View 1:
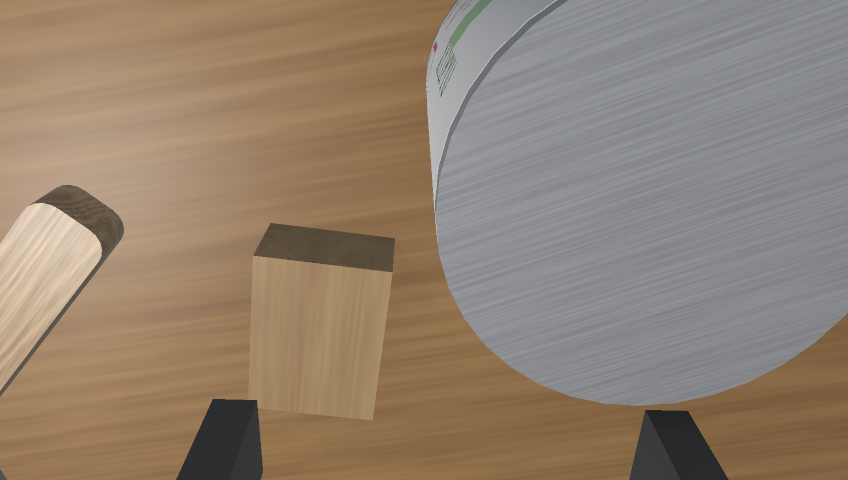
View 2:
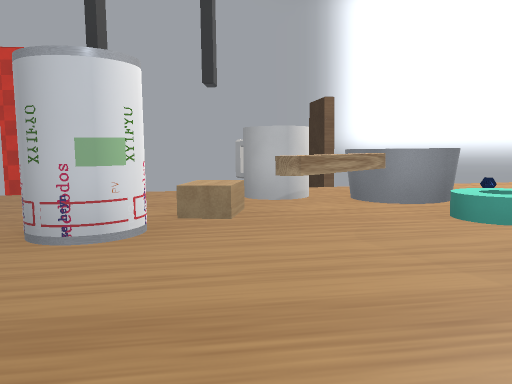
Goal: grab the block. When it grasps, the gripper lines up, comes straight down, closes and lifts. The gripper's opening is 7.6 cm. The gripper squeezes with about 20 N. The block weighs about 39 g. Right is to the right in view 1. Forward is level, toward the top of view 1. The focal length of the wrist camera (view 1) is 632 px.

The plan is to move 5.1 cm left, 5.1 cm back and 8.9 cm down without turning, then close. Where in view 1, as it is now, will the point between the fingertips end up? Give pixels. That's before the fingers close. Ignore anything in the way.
(295, 377)

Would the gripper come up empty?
No.
